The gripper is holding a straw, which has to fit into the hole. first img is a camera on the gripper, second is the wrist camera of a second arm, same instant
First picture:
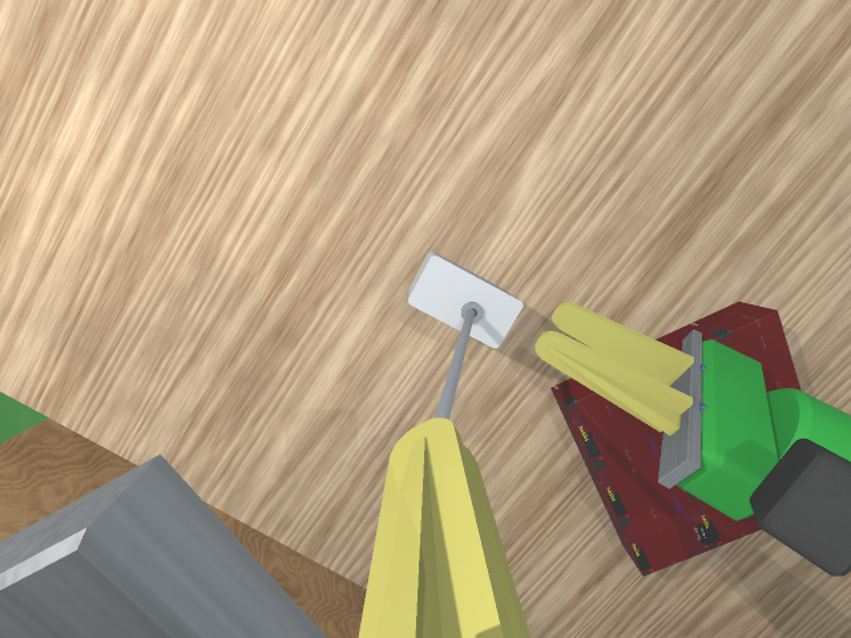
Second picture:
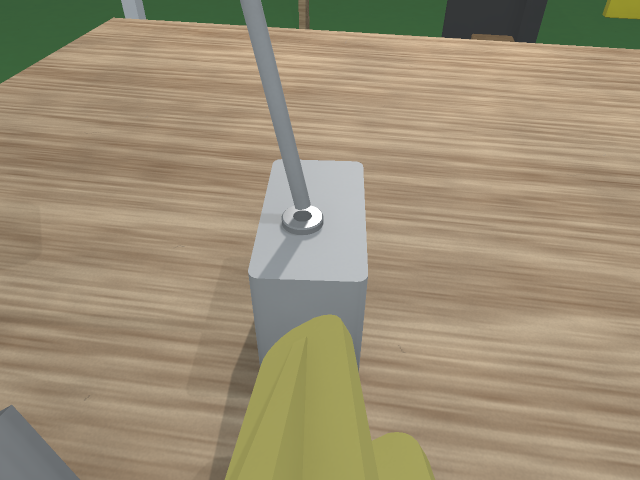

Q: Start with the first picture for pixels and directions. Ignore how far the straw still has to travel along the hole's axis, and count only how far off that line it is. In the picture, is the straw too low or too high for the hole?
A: It's too high in the picture.
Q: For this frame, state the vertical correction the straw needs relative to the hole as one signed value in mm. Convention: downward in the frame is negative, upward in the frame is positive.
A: -1 mm
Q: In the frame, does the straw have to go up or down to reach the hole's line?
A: It has to go down in the frame.
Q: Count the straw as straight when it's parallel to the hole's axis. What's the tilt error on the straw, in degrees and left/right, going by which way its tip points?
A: 13° right
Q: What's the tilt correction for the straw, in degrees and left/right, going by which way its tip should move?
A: 13° left
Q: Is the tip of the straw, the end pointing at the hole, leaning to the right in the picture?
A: Yes
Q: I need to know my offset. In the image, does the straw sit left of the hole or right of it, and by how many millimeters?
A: Left of it, 1 mm
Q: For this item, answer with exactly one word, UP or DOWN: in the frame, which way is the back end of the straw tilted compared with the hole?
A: DOWN
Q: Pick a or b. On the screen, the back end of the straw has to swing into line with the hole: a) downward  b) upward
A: b
